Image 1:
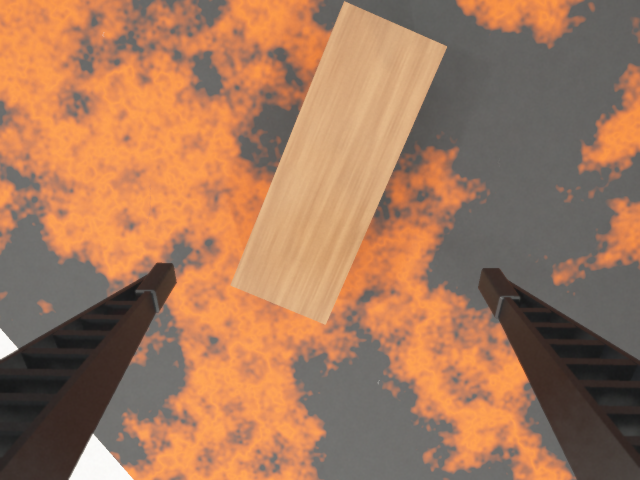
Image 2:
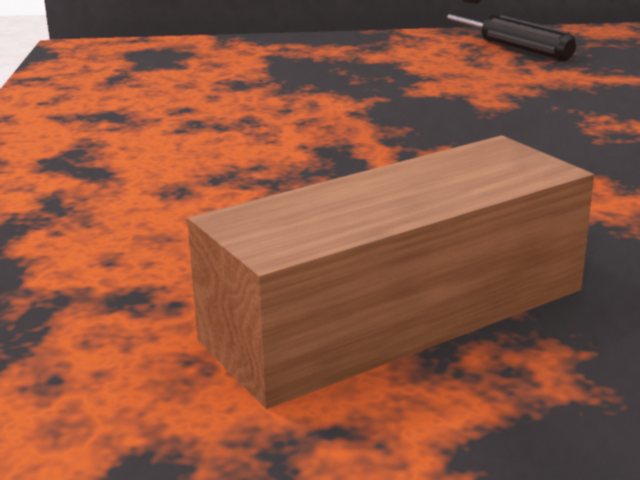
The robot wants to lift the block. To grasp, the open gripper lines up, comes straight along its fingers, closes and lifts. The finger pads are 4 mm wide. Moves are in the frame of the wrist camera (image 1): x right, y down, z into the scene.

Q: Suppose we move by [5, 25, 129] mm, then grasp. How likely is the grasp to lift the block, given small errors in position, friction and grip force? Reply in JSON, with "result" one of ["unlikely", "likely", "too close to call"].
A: {"result": "unlikely"}

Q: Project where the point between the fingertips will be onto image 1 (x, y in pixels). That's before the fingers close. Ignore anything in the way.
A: [331, 299]
